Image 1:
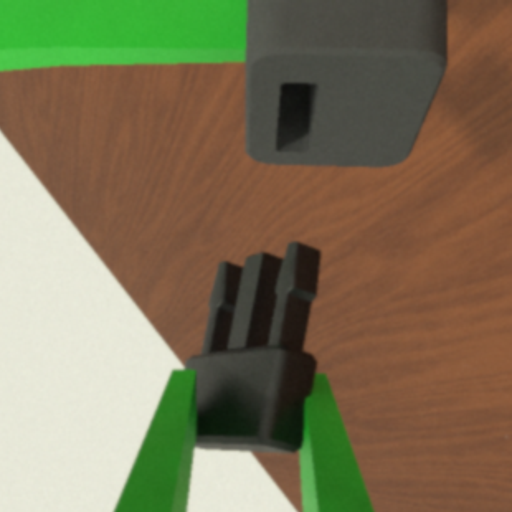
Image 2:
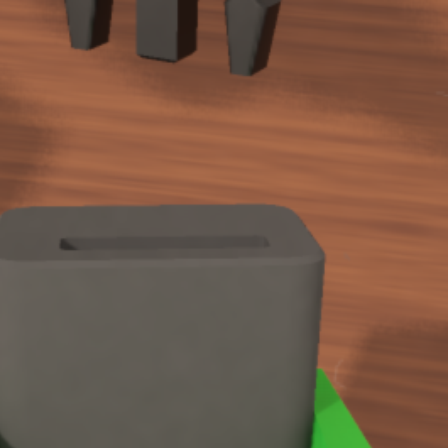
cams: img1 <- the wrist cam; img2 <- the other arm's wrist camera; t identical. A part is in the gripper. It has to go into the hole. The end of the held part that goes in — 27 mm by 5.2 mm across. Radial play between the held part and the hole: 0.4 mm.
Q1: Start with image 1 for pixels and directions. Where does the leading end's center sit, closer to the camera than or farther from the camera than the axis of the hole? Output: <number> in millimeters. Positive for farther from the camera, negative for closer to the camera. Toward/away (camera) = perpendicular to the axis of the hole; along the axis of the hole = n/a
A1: -0.2

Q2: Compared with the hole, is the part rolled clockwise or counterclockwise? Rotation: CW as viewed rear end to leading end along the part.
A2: clockwise

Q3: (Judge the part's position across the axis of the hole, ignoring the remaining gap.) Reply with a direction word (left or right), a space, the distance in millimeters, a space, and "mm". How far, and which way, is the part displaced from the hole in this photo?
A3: left 4.1 mm

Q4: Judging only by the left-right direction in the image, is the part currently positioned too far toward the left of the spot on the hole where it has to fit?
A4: Yes

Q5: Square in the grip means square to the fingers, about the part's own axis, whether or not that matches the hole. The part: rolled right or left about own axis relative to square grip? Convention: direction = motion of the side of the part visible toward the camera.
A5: right

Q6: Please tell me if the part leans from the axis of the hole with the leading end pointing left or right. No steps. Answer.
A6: right

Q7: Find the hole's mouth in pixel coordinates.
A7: (295, 120)

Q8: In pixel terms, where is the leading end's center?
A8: (267, 257)

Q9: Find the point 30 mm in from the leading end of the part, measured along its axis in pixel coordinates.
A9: (233, 434)

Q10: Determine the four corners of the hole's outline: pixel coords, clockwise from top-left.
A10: (280, 82), (319, 83), (308, 152), (275, 151)

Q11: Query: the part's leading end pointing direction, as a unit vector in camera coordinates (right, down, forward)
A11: [0.19, -0.97, 0.14]

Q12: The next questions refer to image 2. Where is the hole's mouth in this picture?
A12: (164, 242)

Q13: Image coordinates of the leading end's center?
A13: (166, 56)

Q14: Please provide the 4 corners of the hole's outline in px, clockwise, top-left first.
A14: (60, 237), (264, 235), (271, 247), (58, 250)

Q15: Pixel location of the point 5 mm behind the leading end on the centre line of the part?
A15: (167, 13)

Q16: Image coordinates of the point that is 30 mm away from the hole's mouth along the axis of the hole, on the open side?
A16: (165, 1)

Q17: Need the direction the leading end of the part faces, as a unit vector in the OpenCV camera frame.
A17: [-0.01, 0.83, 0.55]

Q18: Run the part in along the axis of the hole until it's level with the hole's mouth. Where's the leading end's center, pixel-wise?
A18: (165, 251)

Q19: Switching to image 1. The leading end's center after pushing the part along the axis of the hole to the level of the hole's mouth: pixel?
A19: (271, 119)

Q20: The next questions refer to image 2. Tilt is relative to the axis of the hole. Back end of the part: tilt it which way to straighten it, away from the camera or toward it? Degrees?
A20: Away from the camera, 9°

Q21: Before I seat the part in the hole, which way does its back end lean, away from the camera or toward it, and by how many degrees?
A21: Toward the camera, by 9 degrees.
